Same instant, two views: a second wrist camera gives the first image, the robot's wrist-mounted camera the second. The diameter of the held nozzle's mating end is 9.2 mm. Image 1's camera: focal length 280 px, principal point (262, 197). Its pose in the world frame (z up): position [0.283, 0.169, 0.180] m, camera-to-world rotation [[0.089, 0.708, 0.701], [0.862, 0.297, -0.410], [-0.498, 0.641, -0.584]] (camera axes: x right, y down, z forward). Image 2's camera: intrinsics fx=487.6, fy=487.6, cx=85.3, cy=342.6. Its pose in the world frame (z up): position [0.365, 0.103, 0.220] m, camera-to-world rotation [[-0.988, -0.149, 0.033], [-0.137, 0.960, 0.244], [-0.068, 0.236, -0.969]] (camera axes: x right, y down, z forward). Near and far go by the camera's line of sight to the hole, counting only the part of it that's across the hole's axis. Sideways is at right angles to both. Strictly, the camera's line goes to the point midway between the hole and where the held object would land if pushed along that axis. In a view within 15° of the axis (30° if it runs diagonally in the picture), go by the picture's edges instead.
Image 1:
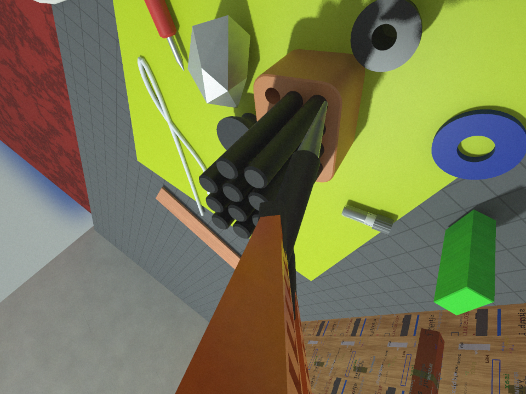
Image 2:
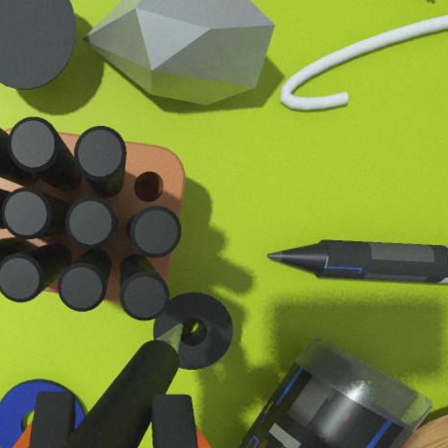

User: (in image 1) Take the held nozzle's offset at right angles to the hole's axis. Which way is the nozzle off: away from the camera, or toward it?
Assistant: toward

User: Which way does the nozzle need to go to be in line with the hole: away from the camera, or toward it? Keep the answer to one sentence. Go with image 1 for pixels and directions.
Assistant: It needs to go away from the camera.

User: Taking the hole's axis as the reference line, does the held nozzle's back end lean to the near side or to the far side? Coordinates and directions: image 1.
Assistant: far side

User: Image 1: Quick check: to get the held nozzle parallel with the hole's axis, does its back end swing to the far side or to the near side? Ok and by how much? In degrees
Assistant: near side, 7 deg

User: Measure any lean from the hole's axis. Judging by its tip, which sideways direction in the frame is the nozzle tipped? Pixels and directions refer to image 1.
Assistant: Left

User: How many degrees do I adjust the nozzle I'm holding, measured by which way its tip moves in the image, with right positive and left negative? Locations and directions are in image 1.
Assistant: 16°

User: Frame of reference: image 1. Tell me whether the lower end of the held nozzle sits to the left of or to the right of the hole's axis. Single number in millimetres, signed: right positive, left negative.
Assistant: +21

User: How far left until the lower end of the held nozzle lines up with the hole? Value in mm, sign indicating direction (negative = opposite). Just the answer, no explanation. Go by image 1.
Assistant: +21
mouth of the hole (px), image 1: (272, 96)
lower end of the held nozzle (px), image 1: (325, 102)
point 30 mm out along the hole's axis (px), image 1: (245, 120)
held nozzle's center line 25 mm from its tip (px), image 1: (310, 147)
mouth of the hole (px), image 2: (148, 186)
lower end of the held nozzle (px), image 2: (179, 326)
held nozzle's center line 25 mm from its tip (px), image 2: (162, 352)
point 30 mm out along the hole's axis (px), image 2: (154, 179)
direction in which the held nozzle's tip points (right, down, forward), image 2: [0.35, -0.31, 0.88]
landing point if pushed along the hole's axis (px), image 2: (171, 311)
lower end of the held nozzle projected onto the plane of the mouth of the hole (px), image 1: (345, 78)

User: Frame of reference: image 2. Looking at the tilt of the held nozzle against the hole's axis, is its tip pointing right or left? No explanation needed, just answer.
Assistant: right

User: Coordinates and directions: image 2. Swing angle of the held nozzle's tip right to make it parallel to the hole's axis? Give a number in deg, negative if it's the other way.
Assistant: -17
